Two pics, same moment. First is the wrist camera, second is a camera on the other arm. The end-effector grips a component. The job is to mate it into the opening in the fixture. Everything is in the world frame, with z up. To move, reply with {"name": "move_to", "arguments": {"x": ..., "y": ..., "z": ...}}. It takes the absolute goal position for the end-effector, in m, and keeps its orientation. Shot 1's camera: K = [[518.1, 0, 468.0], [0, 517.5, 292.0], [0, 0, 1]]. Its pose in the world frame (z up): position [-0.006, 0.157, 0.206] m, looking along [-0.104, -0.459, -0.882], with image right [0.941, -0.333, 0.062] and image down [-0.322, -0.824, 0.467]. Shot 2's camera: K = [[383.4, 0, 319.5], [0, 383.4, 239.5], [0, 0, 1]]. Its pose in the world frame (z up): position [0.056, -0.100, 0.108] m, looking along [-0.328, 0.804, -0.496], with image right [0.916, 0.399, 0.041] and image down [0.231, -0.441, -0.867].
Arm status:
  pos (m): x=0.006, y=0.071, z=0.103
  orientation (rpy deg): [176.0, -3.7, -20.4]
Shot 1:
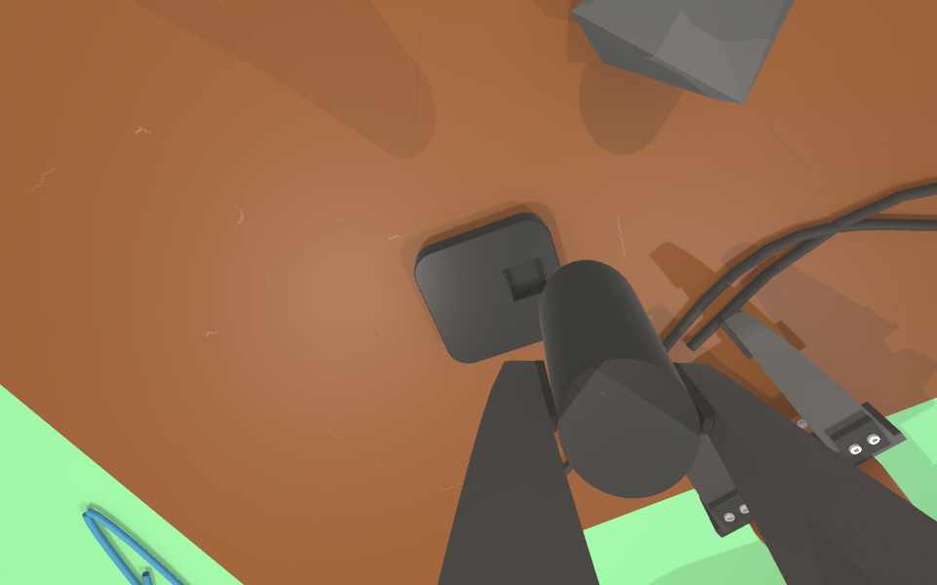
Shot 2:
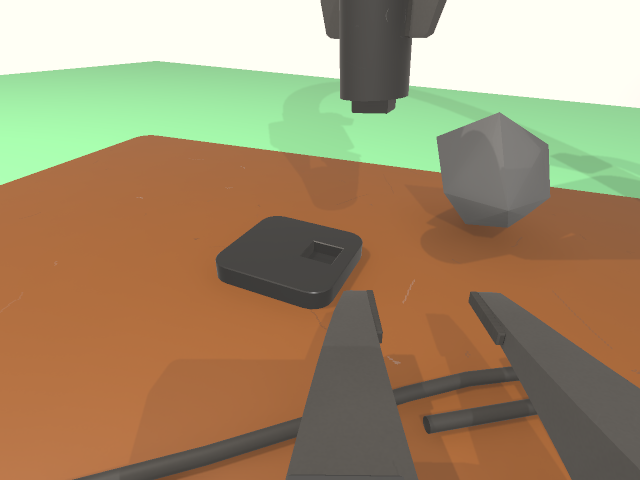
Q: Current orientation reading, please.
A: [176.0, -3.7, -20.4]

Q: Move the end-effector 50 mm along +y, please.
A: {"name": "move_to", "arguments": {"x": 0.006, "y": 0.121, "z": 0.103}}
